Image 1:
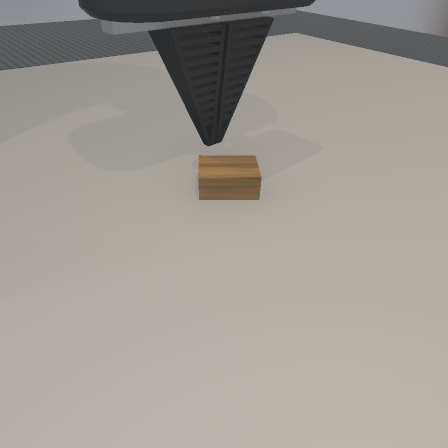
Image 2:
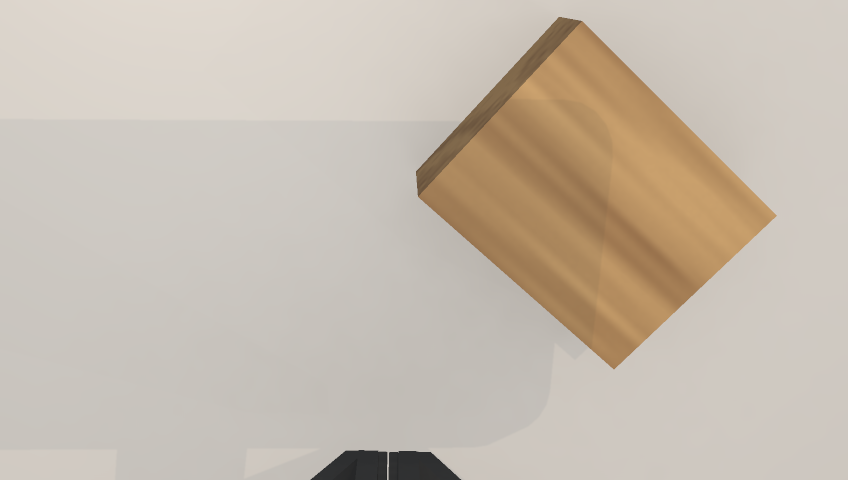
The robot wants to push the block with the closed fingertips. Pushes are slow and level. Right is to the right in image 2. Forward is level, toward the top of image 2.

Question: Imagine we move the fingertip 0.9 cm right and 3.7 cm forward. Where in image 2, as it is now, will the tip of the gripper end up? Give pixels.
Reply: [464, 186]

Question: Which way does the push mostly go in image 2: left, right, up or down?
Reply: up

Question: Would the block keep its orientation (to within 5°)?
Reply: No.

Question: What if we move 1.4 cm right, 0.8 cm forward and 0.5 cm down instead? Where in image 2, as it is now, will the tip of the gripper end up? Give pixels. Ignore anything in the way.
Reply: [490, 391]

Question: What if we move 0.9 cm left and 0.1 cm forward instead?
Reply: [313, 458]
